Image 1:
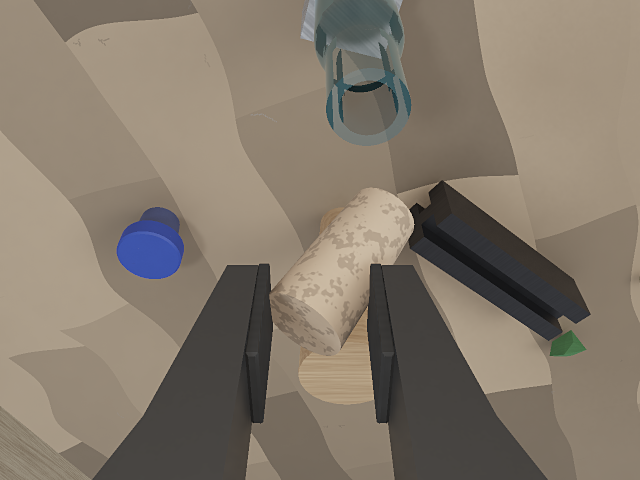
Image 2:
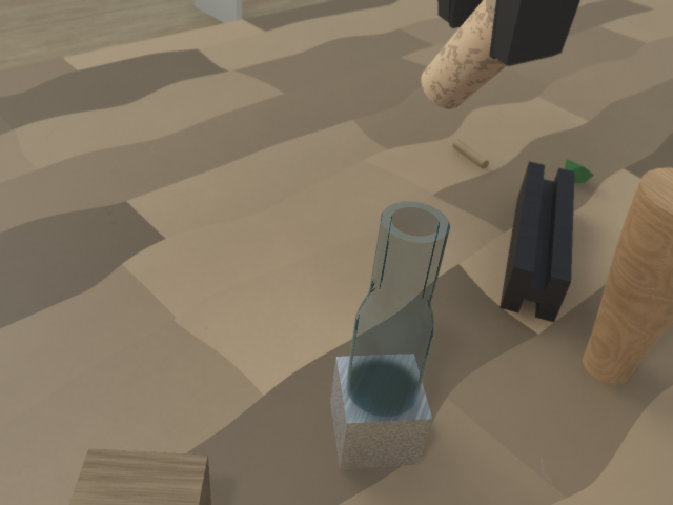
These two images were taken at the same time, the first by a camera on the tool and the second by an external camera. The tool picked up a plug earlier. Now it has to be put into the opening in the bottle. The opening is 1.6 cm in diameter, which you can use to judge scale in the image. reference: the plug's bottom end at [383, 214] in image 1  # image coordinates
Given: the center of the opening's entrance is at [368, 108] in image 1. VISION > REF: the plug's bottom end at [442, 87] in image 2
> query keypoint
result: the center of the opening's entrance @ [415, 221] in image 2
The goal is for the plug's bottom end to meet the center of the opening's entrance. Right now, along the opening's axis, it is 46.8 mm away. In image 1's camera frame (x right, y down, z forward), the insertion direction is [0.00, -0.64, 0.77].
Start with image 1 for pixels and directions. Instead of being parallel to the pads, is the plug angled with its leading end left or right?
Right

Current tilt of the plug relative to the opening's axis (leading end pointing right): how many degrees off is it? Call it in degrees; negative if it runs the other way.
34

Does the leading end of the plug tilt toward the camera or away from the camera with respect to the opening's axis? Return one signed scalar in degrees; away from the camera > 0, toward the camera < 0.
-5

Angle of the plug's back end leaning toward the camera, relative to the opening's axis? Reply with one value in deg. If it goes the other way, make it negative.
-5
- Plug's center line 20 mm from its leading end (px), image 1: [332, 282]
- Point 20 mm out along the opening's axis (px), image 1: [373, 147]
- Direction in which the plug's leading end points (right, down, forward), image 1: [0.53, -0.66, 0.53]
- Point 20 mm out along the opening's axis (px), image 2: [425, 169]
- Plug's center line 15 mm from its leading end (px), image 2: [474, 55]
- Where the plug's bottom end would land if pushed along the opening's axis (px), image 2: [415, 221]
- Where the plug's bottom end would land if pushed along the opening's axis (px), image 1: [368, 108]

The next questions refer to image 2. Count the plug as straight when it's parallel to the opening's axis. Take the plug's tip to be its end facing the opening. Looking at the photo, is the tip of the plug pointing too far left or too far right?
It's pointing too far left.

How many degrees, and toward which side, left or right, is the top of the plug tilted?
26 degrees, right

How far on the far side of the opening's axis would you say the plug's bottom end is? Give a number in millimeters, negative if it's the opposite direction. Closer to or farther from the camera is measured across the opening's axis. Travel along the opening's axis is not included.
0.0
